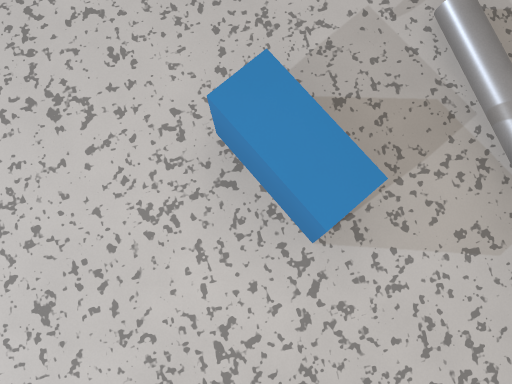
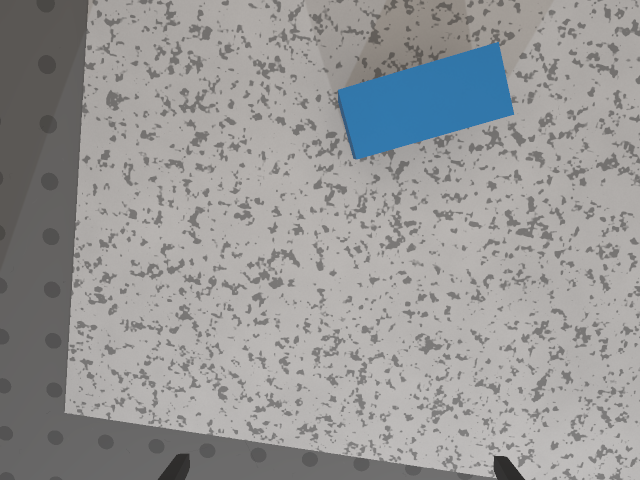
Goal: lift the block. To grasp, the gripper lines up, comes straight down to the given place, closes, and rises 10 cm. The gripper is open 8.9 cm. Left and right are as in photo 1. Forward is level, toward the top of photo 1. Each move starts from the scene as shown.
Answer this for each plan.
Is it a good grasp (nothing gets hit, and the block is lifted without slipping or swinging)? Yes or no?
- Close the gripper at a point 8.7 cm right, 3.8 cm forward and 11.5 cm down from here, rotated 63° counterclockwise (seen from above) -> No
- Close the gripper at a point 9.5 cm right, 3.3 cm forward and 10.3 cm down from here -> No
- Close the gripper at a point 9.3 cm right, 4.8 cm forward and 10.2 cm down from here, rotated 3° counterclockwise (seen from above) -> No
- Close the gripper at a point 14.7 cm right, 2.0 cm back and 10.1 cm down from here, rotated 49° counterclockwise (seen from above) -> No
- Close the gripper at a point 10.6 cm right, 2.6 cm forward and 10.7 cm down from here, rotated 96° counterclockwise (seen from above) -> Yes
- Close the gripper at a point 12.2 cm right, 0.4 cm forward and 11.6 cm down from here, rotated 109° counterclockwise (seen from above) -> Yes
